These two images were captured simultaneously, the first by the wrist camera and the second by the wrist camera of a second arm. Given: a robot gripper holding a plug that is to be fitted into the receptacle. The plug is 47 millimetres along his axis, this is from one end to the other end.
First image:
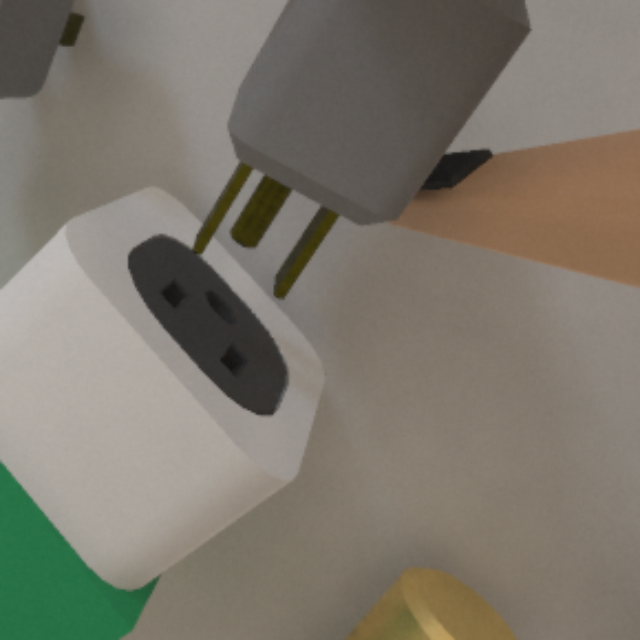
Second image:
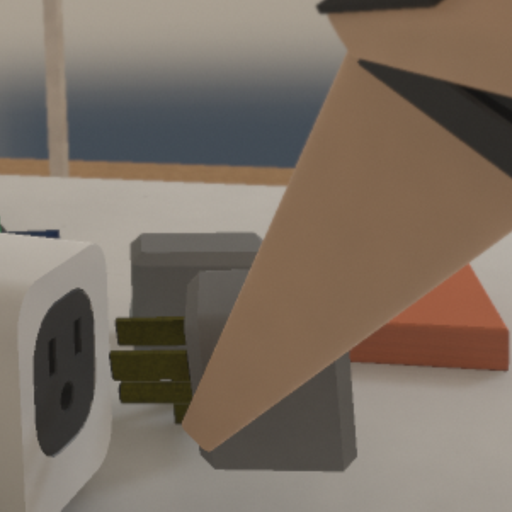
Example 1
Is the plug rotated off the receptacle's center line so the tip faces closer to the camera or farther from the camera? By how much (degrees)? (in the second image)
closer, 13°

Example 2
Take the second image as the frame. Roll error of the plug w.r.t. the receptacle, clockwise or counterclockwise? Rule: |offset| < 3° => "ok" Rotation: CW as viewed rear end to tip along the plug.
counterclockwise

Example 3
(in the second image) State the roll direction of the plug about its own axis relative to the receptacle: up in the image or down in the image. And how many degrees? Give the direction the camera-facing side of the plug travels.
down, 12°

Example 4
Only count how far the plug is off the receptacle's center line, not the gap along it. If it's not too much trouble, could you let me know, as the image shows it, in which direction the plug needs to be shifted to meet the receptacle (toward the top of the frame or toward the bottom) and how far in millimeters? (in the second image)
Toward the bottom of the frame, 2.1 mm

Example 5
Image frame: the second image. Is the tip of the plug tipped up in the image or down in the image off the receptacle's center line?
down

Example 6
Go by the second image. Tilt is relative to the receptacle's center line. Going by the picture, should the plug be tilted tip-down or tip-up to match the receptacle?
tip-up

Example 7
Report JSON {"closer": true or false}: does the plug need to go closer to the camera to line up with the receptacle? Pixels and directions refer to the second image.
{"closer": true}
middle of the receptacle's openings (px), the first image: (212, 317)
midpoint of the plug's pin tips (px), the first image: (239, 255)
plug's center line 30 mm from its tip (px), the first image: (352, 74)
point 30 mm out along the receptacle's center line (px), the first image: (368, 184)
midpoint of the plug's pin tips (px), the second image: (116, 369)
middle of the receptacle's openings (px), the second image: (66, 370)
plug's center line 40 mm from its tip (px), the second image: (311, 367)
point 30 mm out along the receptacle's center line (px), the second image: (201, 395)
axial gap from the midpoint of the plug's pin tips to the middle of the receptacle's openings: 9.8 mm
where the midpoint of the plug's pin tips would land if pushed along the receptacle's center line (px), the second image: (74, 361)
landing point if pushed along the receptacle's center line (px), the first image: (192, 296)

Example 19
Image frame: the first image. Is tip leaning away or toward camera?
away
